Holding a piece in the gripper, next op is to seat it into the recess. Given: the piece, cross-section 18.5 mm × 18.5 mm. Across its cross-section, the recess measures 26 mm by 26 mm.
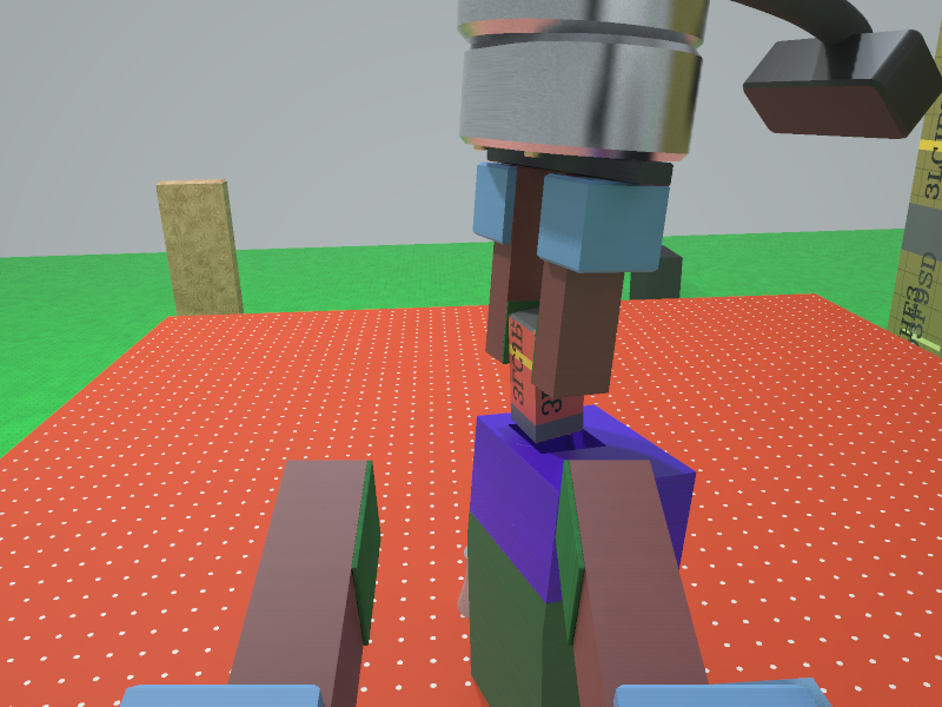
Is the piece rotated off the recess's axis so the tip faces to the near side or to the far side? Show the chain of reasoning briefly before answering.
If it were straight, the piece would be seen about 68° from end-on
It's seen about 59° from end-on
Its rear end leans 68 - 59 = 9° to the near side, so its tip points to the far side
So: Far side

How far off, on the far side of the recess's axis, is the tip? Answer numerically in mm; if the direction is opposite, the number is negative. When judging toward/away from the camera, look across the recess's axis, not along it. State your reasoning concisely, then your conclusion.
Tip at (546, 426), recess at (556, 435)
Gap along the axis ≈ 3.4 mm
Pushed straight in, it lands at (545, 435)
Its miss has a component of 1.4 px to the near side
Scale that way ≈ 1.08 px/mm
Offset = 1.4 / 1.08 = 1.3 mm
So: -1.3

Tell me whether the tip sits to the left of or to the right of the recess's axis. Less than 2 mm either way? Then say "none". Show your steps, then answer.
Tip at (546, 426), recess at (556, 435)
Gap along the axis ≈ 3.4 mm
Pushed straight in, it lands at (545, 435)
Its miss has a component of 10.6 px left
Scale that way ≈ 2.84 px/mm
Offset = 10.6 / 2.84 = 3.7 mm
So: Left

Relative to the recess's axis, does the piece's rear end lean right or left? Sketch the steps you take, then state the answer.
Tip at (546, 426)
10 mm back along its center line: (546, 401)
If it were straight, that would be at (549, 399)
The difference has a component of 2.7 px left
At about 2.89 px/mm, that's 2.7 / 2.89 = 0.9 mm
Its rear end leans asin(0.9 / 10) = 5° that way, so its tip points right
So: Left

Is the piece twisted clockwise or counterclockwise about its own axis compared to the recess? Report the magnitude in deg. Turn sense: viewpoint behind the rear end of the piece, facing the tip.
1° counterclockwise

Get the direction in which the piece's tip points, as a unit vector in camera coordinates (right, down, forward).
[0.05, 0.90, 0.43]

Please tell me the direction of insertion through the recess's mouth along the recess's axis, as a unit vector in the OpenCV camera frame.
[-0.07, 0.95, 0.30]
